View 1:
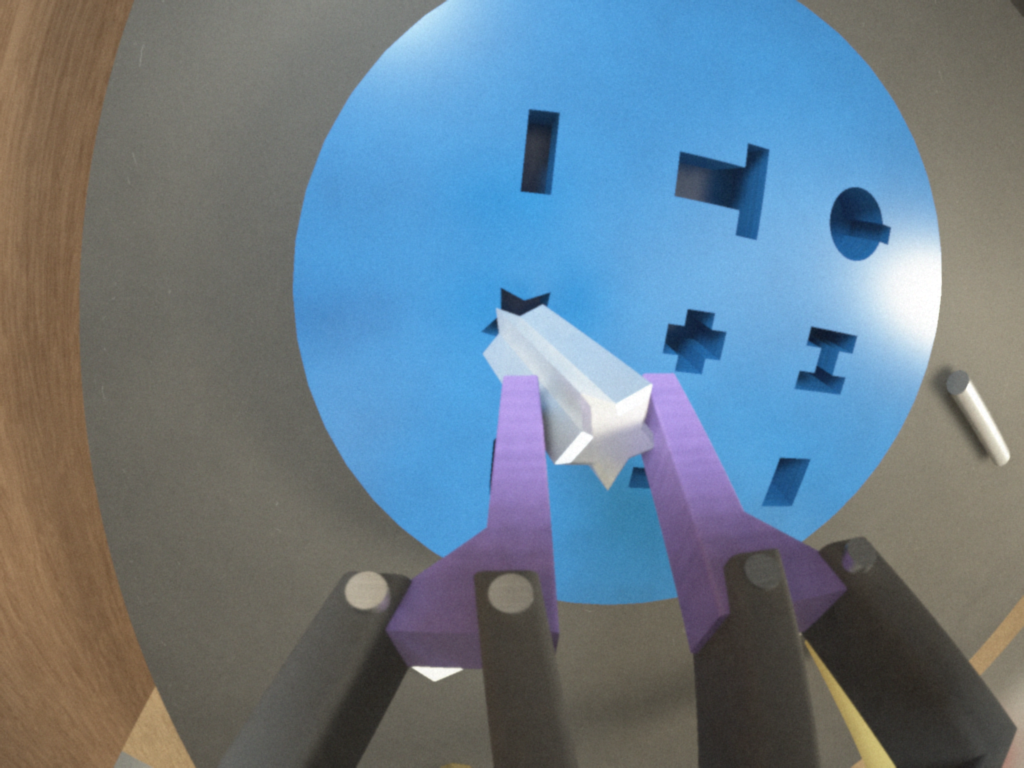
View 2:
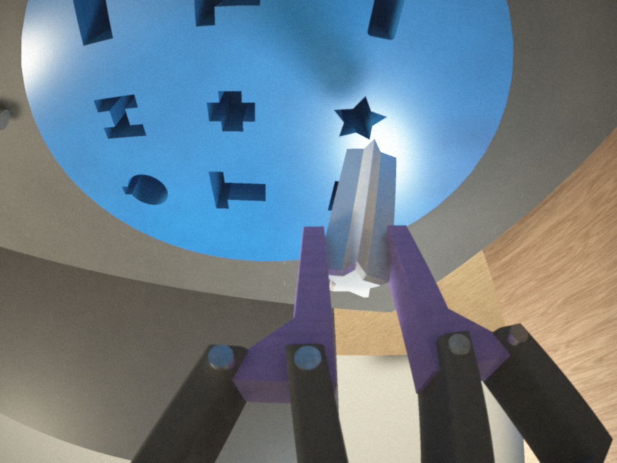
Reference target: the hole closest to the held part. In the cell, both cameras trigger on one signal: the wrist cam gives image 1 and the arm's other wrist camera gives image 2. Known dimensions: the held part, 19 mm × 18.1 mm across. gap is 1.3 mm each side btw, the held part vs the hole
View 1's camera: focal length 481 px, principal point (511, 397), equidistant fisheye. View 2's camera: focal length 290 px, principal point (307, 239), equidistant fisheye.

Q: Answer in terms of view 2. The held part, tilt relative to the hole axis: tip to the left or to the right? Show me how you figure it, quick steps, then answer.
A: Tip at (371, 157)
50 mm back along its center line: (353, 270)
If it were straight, that would be at (397, 276)
The difference has a component of 40.8 px to the left
At about 3.61 px/mm, that's 40.8 / 3.61 = 11.3 mm
Its tail end leans asin(11.3 / 50) = 13° that way, so its tip points to the right
Answer: Right
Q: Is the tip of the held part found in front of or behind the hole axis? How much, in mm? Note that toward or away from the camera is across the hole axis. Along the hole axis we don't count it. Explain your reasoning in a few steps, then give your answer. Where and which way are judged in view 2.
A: View 2: tip at (371, 157), hole at (359, 120)
View 1: tip at (518, 336), hole at (522, 322)
Let g be the gap along the axis, d the offset away from view 2's camera, and s the offset to the right in view 2
s ≈ 0.7 mm
In view 2 it looks 14.8 mm out along the axis: 0.56 g + 0.83 d = 14.8
In view 1 it looks 3.3 mm out along the axis: 0.25 g - 0.94 d + 0.22 s = 3.3
Solving: g = 22.5 mm, d = 2.6 mm
Answer: 2.6 mm behind
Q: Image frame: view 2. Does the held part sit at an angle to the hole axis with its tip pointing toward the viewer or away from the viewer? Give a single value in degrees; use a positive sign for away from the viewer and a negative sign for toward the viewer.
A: 6
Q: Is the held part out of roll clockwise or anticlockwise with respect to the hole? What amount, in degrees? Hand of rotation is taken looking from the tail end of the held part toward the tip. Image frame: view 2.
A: 7° anticlockwise
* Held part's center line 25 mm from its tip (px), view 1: (552, 371)
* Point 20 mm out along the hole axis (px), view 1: (524, 342)
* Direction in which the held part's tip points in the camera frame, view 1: [-0.26, -0.40, 0.88]
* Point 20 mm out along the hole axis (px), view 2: (366, 148)
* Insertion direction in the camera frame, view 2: [-0.02, -0.83, 0.56]
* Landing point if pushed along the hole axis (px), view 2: (362, 124)
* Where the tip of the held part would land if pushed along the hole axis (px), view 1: (517, 315)
